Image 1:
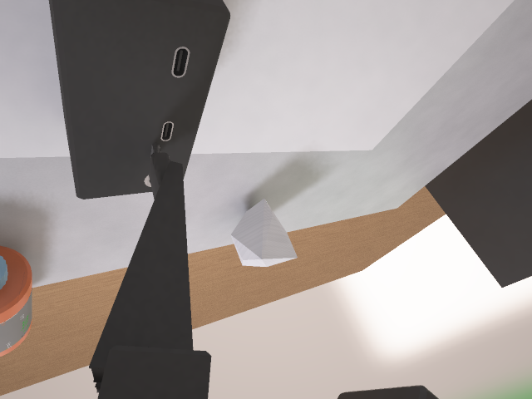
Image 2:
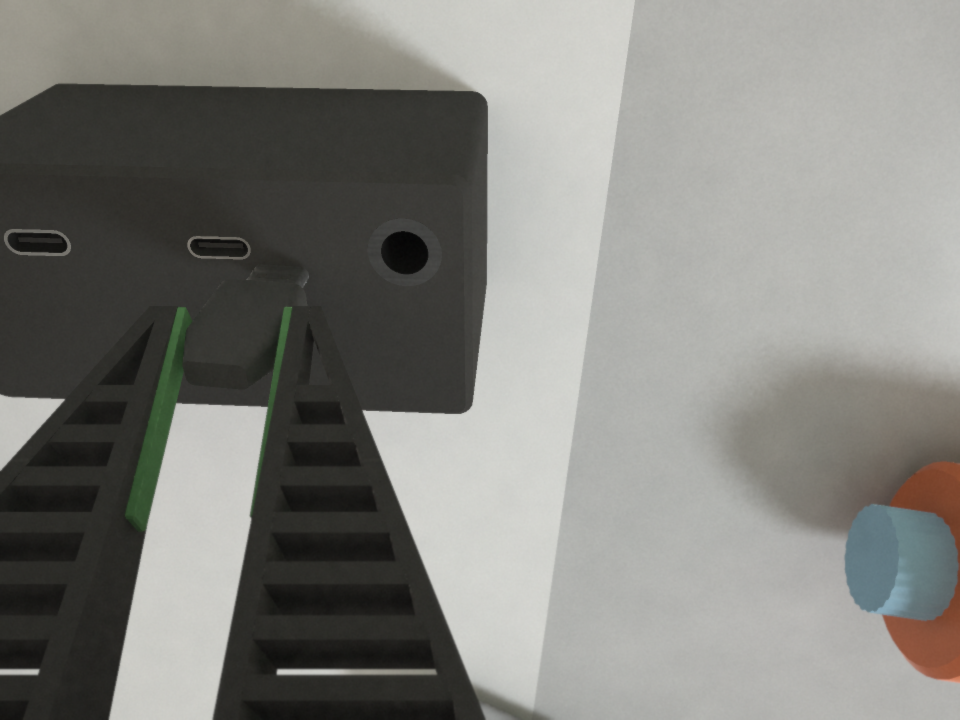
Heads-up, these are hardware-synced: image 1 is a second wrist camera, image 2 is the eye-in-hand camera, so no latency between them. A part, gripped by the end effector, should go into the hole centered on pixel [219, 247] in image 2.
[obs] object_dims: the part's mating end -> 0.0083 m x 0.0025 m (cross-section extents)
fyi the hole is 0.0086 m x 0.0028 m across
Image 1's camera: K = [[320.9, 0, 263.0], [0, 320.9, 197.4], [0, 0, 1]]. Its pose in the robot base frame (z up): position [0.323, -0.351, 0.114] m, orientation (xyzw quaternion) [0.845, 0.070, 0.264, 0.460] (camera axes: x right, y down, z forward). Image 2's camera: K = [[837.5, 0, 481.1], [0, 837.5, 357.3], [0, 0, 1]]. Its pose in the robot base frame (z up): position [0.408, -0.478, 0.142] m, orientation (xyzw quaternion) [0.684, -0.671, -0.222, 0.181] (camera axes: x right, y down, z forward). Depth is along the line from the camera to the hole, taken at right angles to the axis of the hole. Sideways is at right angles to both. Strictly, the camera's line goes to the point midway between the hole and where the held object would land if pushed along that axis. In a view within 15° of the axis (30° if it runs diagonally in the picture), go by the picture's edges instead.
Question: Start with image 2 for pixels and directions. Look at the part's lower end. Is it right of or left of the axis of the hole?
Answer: right
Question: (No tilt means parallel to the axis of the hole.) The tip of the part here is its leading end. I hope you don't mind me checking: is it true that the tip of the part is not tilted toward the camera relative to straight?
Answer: No
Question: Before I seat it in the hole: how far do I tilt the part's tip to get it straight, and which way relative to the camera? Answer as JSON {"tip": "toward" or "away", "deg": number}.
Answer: {"tip": "away", "deg": 6}
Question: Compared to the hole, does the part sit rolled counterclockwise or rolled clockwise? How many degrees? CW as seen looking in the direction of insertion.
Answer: 0°
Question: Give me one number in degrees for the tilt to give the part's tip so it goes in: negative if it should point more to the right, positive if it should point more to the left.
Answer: +2°
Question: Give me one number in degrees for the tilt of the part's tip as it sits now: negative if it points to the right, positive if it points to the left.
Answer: -2°
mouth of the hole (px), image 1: (167,131)
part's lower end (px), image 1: (154,150)
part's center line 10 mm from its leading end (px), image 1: (159,170)
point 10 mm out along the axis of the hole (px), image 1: (174,153)
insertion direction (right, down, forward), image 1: [-0.38, -0.81, 0.44]
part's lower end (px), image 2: (282,271)
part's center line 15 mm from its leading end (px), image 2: (245,329)
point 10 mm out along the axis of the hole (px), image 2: (195,279)
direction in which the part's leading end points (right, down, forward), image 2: [0.14, -0.59, 0.79]
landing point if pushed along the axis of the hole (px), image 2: (283,270)
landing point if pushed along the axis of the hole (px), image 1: (154,149)
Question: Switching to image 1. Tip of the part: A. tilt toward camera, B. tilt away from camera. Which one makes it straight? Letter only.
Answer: A
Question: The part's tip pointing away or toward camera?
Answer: away
